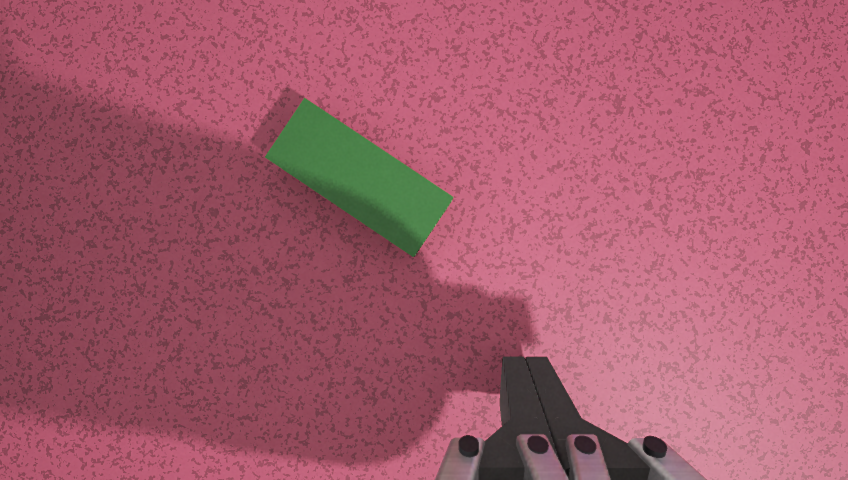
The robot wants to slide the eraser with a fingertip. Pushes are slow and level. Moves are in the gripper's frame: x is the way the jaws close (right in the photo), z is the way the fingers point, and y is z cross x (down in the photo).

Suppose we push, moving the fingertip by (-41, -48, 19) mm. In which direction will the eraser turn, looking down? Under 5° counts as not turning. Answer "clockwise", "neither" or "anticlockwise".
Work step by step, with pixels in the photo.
The push goes from (522, 381) to (388, 215).
In the photo, it goes mostly up.
The center of mass is at (362, 180).
The push's line passes through the center of mass.
Pushing up, through the center of mass, slides it with almost no turn.
Answer: neither

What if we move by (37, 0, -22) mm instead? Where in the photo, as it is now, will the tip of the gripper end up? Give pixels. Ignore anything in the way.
(687, 440)
